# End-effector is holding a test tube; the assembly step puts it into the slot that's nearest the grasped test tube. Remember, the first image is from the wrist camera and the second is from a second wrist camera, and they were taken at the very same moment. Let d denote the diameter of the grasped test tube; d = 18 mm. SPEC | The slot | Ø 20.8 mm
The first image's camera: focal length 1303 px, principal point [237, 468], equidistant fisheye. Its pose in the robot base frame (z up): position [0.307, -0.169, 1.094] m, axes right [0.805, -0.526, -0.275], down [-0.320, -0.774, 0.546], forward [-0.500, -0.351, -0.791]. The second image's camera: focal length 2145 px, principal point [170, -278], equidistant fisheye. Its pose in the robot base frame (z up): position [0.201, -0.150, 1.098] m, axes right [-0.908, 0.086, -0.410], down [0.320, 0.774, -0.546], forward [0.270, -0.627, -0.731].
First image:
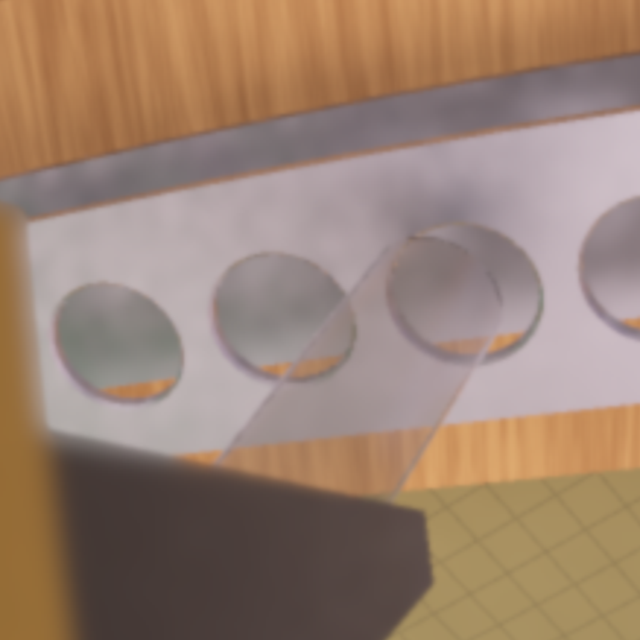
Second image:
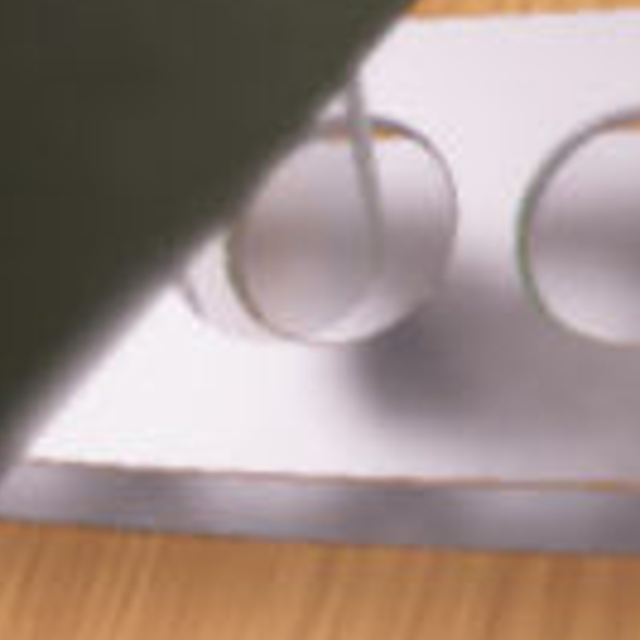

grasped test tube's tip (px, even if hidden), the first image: [438, 293]
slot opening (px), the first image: [464, 296]
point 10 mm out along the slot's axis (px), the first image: [454, 329]
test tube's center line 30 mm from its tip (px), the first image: [337, 437]
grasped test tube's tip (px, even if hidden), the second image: [277, 247]
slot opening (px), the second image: [338, 227]
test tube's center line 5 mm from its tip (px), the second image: [270, 221]
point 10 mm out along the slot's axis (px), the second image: [297, 184]
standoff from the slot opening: 12.6 mm
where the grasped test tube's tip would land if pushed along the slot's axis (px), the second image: [331, 297]
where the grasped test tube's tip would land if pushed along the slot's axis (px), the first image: [451, 253]
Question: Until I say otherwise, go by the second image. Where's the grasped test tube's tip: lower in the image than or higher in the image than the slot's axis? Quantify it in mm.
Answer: lower, 6.5 mm
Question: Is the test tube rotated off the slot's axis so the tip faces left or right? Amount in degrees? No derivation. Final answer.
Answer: left, 16°
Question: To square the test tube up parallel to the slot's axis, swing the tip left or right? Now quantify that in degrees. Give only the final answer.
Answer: right, 16°
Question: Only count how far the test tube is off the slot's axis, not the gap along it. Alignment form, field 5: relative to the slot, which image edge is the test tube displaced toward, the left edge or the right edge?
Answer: Left edge
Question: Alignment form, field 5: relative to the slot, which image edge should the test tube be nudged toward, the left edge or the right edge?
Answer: Right edge
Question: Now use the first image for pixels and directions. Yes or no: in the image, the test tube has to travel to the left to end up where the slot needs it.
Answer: No
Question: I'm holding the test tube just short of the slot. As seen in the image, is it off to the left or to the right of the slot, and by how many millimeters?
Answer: To the left, 3.3 mm
